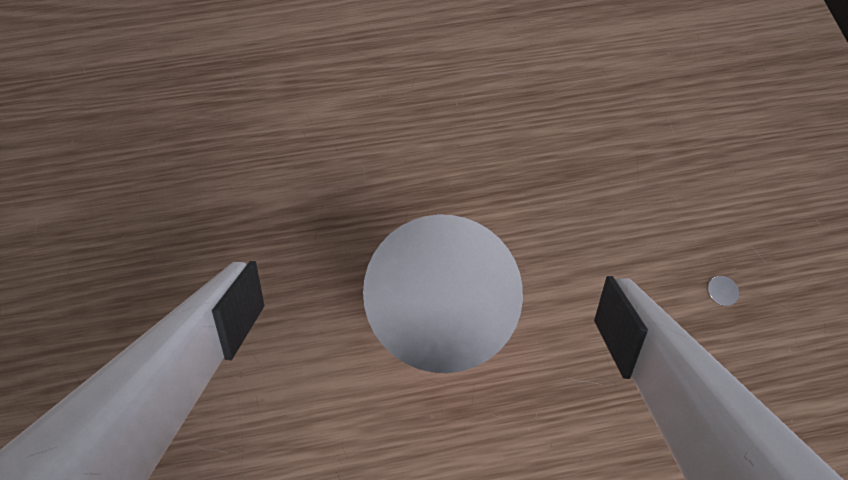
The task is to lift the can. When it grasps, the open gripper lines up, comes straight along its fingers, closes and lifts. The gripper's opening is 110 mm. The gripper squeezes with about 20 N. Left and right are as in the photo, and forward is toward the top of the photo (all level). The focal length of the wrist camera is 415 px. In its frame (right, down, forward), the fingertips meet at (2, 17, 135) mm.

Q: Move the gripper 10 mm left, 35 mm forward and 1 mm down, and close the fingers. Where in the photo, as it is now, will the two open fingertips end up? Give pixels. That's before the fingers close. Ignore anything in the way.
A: (246, 187) and (558, 199)

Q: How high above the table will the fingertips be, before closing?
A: 135 mm

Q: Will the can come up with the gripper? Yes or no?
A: No

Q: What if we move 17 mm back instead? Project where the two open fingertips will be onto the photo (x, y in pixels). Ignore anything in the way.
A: (254, 338) and (606, 354)

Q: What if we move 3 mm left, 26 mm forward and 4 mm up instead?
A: (256, 206) and (586, 219)
